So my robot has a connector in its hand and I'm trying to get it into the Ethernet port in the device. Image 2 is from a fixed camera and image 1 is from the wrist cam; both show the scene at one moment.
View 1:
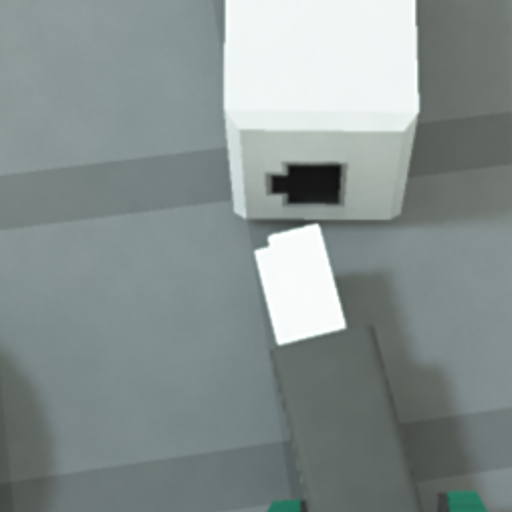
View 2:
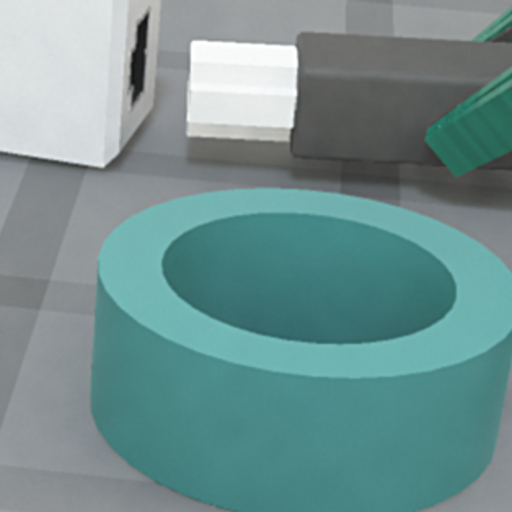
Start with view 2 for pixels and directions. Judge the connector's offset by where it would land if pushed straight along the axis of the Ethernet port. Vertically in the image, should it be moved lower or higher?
Higher
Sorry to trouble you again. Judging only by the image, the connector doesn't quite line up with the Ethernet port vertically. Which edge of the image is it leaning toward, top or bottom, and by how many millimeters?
Bottom, 3 mm
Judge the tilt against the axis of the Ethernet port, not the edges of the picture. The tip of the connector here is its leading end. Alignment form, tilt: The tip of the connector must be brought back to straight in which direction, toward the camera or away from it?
The tip must be brought back 12° away from the camera.
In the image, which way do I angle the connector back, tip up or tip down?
Tip up
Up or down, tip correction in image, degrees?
Up 5°
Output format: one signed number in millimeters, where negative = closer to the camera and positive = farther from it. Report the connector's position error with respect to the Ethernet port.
-1
